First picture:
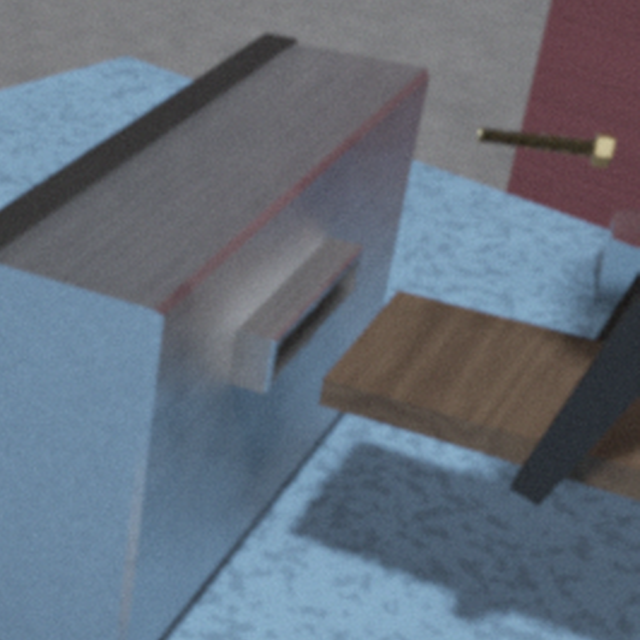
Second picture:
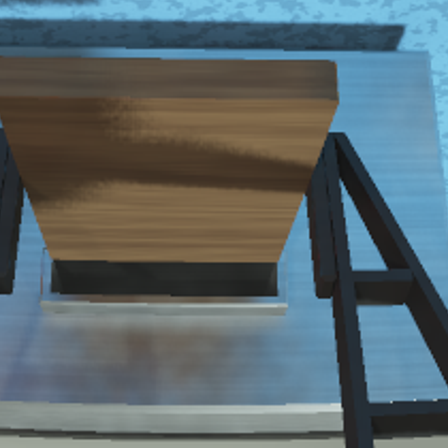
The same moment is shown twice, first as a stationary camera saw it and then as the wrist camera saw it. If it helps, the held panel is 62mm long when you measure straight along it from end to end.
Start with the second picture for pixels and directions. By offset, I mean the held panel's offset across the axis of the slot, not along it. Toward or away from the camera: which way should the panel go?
Toward the camera
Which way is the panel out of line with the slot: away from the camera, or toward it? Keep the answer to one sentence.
It is out of line away from the camera.
